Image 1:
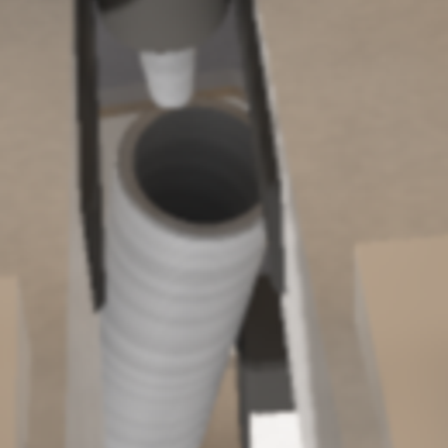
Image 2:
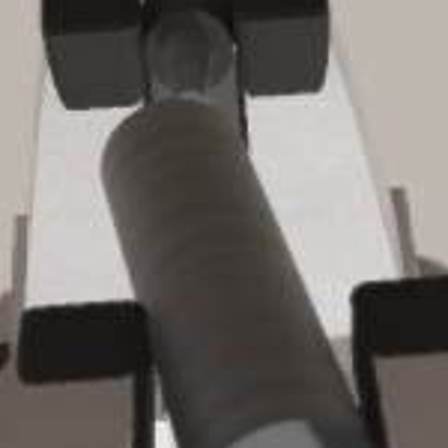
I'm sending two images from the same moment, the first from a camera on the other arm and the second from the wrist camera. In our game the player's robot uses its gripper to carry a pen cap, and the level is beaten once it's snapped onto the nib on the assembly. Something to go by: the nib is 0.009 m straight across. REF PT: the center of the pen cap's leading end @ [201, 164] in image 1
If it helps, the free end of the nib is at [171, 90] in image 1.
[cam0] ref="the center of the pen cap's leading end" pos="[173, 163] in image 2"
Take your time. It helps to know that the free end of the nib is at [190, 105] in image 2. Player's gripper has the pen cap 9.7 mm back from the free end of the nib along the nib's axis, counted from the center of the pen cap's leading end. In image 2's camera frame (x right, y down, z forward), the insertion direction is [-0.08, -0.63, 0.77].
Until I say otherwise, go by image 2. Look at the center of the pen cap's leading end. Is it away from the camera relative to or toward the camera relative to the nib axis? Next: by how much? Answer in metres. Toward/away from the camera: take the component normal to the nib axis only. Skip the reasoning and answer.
Away, 0.0003 m
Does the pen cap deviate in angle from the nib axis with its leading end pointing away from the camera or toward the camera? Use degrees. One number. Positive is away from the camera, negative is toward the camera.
0
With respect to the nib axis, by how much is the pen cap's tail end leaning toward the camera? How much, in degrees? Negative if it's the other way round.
0
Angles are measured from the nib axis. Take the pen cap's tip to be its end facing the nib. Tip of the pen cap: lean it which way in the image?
Right
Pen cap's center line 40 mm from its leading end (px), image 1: [142, 404]
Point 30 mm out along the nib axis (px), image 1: [189, 292]
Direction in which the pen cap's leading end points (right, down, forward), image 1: [0.15, -0.58, -0.80]
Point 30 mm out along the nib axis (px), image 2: [197, 299]
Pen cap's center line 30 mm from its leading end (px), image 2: [250, 381]
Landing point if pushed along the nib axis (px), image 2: [172, 108]
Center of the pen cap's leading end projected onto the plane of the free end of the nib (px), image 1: [196, 90]
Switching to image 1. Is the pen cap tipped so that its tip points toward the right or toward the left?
Its tip points toward the right.
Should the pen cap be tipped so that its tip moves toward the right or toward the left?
Its tip should move toward the left.
